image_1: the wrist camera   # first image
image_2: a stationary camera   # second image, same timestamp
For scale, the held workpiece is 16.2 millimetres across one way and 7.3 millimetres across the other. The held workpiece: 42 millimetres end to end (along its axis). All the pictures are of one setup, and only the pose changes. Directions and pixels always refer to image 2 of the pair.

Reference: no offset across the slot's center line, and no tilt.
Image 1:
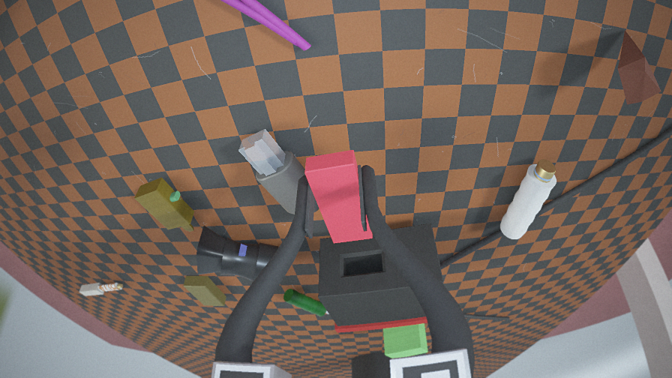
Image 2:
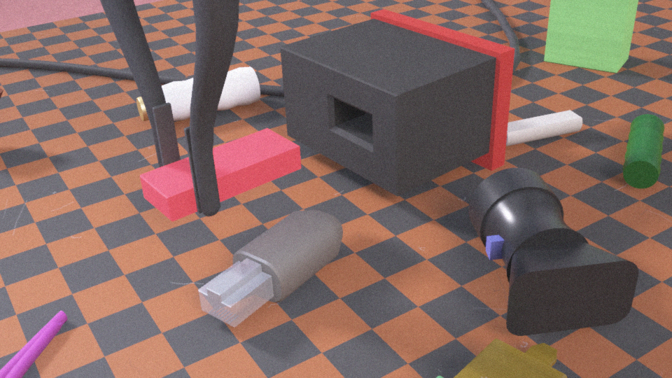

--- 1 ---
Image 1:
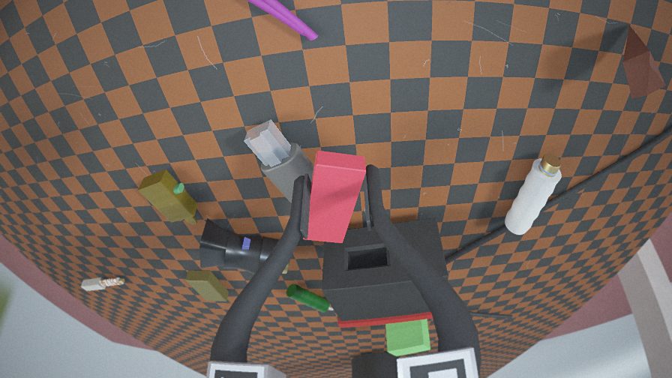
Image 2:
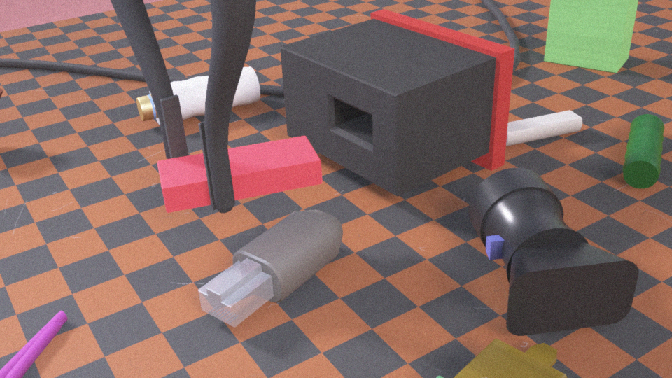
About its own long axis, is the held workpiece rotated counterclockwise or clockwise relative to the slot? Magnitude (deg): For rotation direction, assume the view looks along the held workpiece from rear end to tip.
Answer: 1° counterclockwise
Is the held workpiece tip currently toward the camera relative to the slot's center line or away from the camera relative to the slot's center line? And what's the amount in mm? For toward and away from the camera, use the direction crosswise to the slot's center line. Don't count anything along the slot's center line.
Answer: 13.7 mm toward
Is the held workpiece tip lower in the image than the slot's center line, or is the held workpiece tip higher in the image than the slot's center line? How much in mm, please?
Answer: 6.2 mm lower
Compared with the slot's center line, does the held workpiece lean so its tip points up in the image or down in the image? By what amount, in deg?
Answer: 12° down
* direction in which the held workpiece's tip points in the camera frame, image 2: [0.96, -0.18, 0.22]

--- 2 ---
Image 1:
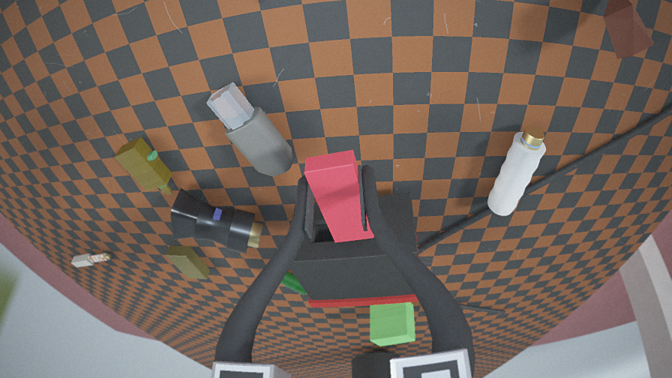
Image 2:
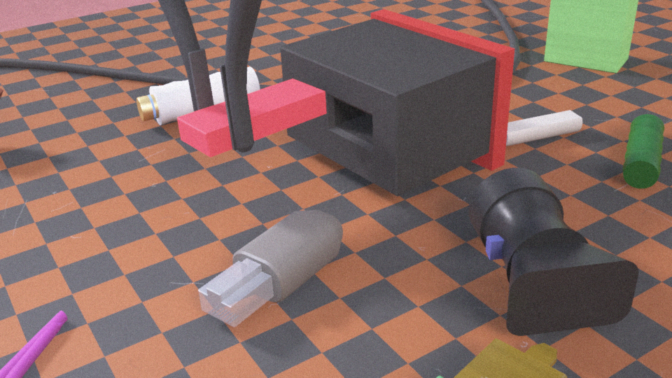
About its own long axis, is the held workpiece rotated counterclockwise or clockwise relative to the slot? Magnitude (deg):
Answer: 2° counterclockwise
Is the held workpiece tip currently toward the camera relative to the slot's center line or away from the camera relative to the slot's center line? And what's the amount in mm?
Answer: 5.5 mm away
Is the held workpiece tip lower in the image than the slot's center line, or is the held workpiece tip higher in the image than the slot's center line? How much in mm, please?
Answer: 12.2 mm higher
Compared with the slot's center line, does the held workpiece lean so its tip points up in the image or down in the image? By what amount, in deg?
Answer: 0°
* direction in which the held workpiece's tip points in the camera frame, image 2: [0.76, -0.35, 0.54]
